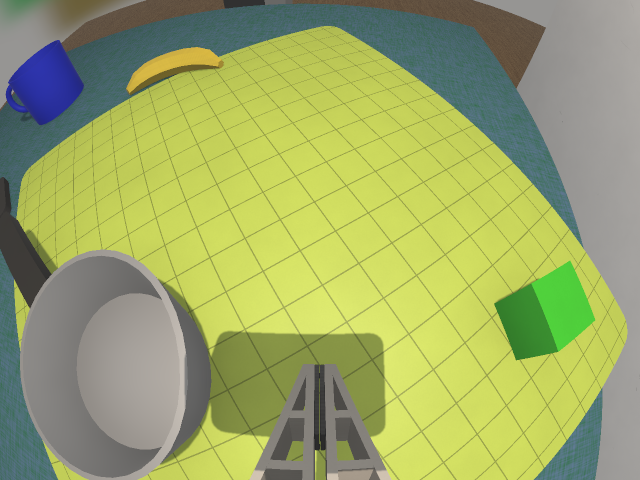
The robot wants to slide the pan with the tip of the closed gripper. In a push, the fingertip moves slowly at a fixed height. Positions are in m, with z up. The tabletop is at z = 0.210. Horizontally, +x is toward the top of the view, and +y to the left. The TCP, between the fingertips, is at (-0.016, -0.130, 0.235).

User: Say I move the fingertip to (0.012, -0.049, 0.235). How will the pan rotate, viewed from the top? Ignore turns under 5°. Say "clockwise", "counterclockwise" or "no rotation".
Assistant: counterclockwise

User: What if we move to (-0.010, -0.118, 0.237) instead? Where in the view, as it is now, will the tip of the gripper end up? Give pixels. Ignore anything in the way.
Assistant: (291, 360)
